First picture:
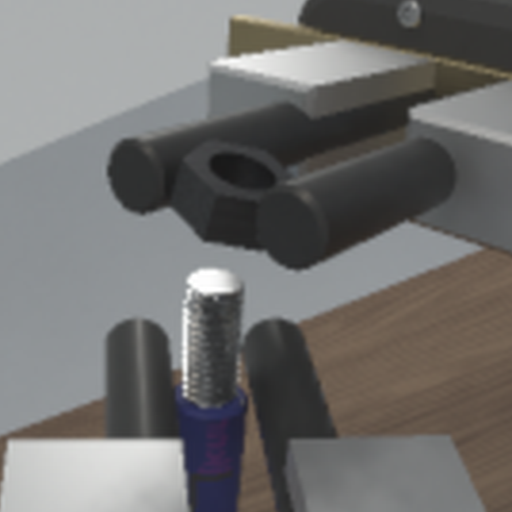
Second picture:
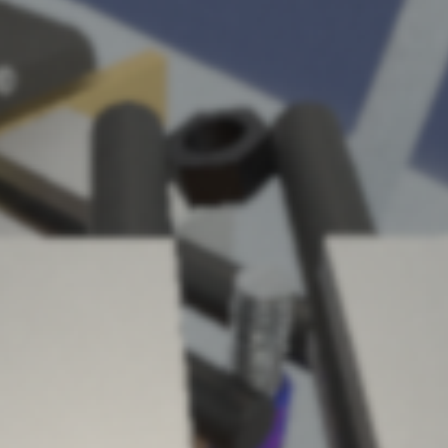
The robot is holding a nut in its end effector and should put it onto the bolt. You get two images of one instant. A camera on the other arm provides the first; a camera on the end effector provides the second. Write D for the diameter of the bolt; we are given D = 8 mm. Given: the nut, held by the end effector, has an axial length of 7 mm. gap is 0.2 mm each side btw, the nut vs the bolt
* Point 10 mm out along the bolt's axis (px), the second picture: [272, 216]

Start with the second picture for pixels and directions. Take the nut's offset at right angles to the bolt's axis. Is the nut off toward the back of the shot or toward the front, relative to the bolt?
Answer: Toward the back
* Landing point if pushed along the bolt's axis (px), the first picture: [222, 307]
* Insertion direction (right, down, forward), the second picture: [0.00, 0.89, 0.45]
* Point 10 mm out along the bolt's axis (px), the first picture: [219, 211]
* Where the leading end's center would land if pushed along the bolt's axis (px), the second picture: [220, 256]
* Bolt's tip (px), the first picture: [216, 281]

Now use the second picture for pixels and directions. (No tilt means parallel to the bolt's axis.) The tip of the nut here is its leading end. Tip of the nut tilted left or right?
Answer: Right

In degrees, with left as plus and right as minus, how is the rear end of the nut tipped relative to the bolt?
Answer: +16°
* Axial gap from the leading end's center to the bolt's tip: 12.1 mm
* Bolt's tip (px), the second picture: [265, 280]

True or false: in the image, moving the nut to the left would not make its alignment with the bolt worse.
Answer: False

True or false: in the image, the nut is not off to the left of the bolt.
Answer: False
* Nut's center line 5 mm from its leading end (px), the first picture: [238, 183]
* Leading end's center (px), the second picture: [226, 180]
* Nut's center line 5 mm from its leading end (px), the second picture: [217, 147]
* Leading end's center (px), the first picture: [227, 218]

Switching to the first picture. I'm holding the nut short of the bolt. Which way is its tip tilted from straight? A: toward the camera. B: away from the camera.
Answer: B

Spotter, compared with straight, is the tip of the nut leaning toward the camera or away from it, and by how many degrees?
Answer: Away from the camera, 10°

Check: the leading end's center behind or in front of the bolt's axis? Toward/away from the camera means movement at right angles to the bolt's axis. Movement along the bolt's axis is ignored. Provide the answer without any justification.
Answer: In front
